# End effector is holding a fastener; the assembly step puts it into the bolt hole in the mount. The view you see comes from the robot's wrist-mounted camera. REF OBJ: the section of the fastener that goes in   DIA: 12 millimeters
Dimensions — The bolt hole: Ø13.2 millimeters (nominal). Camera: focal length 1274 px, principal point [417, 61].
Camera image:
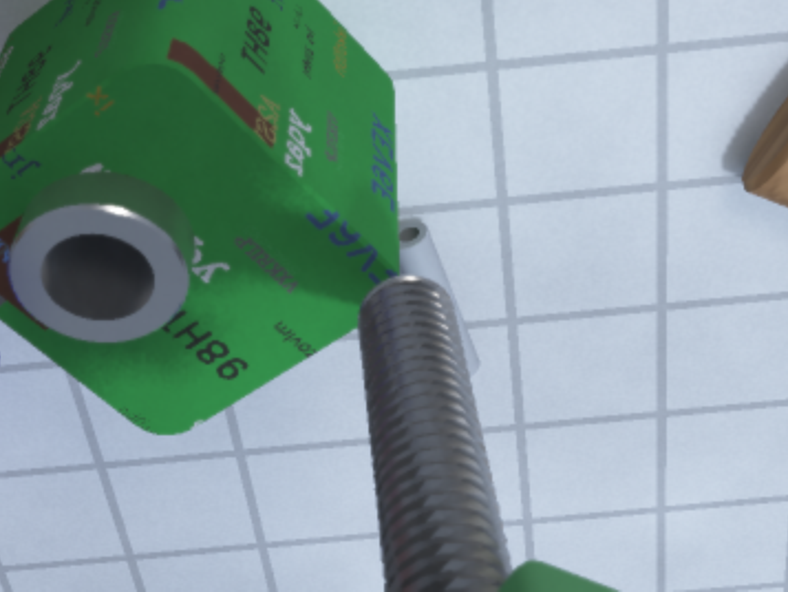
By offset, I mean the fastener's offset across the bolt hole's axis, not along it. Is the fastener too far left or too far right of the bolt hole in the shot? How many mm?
Right, 36.4 mm

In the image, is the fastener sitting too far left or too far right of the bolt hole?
Right

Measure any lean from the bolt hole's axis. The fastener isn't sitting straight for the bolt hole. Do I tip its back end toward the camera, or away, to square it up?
Away

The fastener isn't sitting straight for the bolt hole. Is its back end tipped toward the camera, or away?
Toward

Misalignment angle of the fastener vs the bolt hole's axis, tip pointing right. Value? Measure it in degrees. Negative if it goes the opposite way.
-3

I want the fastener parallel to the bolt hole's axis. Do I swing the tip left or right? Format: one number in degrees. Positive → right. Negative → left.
3
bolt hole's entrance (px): [97, 278]
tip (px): [405, 313]
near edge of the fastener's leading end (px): [412, 273]
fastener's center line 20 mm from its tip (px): [424, 427]
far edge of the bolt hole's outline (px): [96, 320]
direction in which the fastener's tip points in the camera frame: [-0.10, -0.42, 0.90]
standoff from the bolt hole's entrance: 0.8 mm
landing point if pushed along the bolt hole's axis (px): [405, 308]
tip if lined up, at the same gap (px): [96, 282]
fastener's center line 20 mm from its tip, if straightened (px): [410, 442]
